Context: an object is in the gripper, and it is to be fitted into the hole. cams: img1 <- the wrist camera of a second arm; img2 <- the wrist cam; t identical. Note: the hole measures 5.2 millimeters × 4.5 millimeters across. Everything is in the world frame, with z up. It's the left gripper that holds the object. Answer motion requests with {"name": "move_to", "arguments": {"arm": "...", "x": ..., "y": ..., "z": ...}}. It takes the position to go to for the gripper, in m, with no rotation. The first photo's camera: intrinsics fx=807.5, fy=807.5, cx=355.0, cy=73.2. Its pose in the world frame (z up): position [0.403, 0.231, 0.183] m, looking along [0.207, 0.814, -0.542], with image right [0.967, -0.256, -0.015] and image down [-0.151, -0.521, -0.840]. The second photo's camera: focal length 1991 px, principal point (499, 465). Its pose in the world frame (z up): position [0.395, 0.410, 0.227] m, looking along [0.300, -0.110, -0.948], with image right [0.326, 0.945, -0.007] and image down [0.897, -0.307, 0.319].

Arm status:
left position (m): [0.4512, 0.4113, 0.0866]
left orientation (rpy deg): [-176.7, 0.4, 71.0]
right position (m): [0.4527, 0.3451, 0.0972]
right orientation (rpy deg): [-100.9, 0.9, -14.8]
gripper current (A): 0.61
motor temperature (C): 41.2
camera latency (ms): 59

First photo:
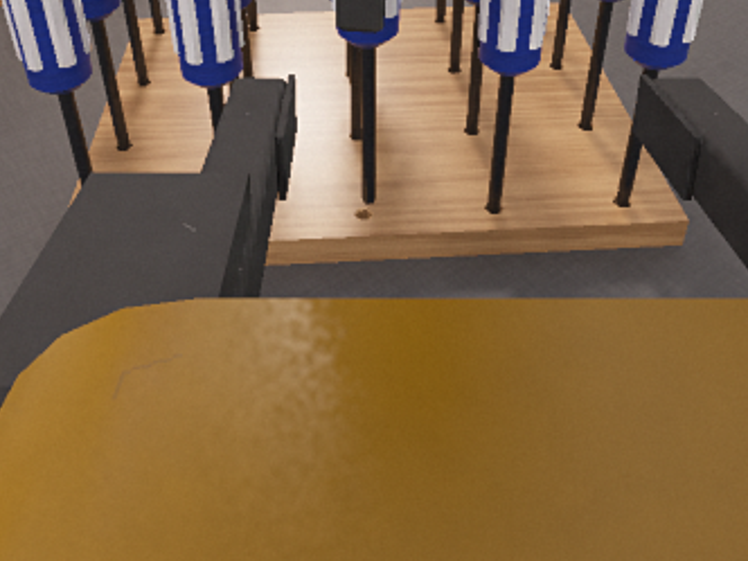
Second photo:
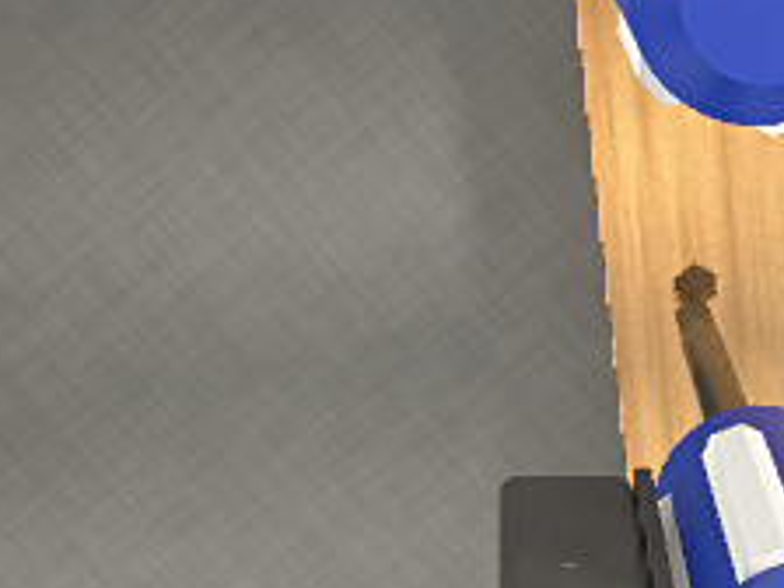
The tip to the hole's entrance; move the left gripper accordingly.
{"name": "move_to", "arguments": {"arm": "left", "x": 0.4498, "y": 0.4127, "z": 0.0803}}
